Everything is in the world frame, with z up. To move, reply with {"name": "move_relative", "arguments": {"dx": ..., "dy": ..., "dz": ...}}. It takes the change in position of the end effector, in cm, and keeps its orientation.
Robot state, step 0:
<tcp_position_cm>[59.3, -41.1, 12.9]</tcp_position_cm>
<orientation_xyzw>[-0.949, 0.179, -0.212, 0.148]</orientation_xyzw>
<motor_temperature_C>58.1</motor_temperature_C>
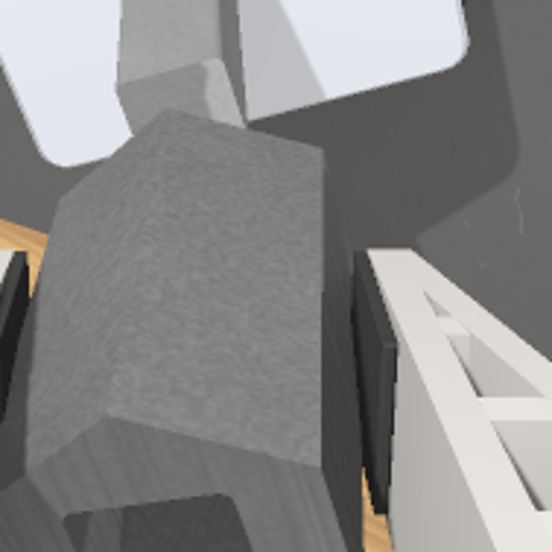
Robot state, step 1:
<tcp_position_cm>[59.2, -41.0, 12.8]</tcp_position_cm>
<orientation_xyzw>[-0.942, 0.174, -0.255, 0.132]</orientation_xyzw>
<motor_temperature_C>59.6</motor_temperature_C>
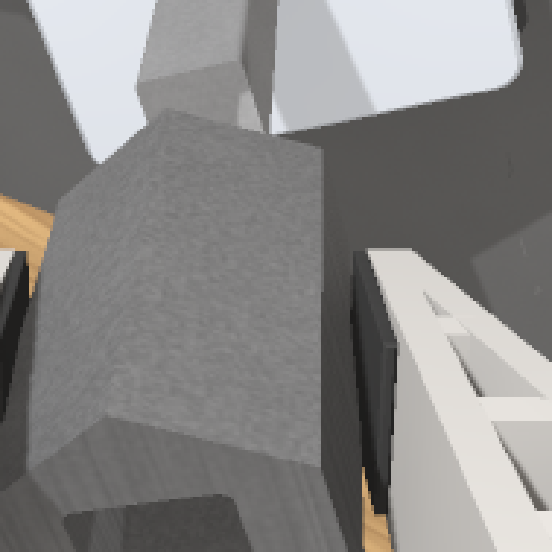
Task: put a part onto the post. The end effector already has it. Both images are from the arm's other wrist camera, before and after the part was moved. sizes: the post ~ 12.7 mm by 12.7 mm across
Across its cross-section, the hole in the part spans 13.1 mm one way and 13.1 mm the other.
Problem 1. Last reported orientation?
[-0.942, 0.174, -0.255, 0.132]

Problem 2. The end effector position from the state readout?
[59.2, -41.0, 12.8]

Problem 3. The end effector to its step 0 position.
{"name": "move_relative", "arguments": {"dx": 0.1, "dy": -0.1, "dz": 0.1}}
